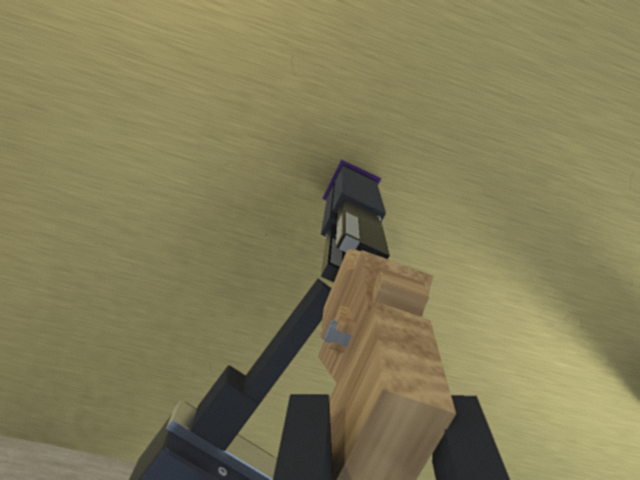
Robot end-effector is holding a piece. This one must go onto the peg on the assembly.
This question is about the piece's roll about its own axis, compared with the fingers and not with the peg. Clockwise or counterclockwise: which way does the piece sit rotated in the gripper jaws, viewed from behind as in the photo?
Clockwise
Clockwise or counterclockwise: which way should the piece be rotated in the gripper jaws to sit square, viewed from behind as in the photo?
Counterclockwise
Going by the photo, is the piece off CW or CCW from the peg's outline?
It's off 6° CCW.
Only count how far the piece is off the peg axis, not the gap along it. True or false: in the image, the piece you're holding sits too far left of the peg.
False
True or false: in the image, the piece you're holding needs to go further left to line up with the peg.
True
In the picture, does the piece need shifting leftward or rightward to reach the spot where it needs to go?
It needs shifting leftward.
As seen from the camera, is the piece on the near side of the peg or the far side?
far
